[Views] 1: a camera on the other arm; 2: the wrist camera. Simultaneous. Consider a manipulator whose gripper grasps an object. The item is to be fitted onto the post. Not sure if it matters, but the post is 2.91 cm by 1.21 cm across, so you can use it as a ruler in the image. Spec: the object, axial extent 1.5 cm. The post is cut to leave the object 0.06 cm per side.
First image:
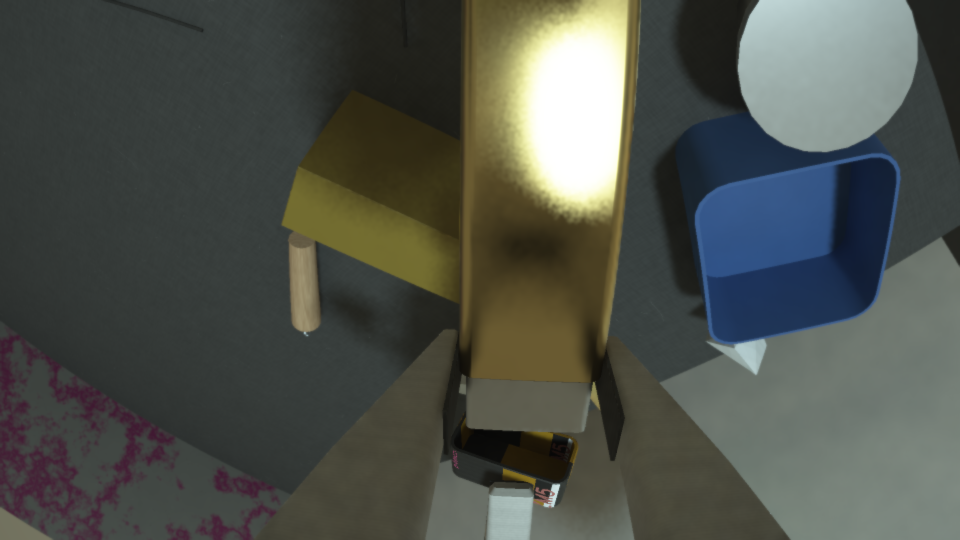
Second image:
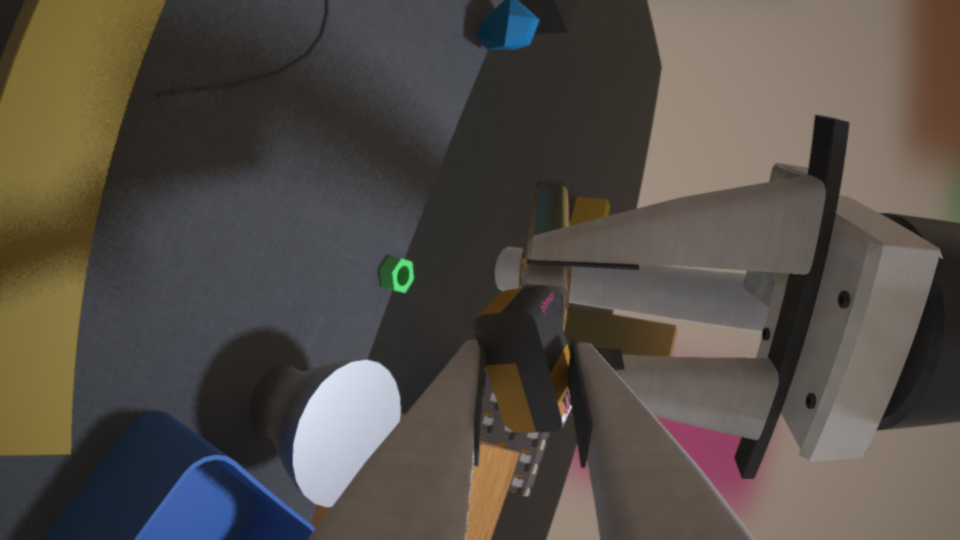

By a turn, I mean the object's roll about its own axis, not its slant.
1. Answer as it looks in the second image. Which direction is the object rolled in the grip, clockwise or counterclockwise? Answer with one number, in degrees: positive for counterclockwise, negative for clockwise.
18

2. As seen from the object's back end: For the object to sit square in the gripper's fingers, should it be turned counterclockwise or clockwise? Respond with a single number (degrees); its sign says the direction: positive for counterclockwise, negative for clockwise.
-18

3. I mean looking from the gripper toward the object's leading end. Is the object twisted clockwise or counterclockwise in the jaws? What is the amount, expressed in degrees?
18° counterclockwise

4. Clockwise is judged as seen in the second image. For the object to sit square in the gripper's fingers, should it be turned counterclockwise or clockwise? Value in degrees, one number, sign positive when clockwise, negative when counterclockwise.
18
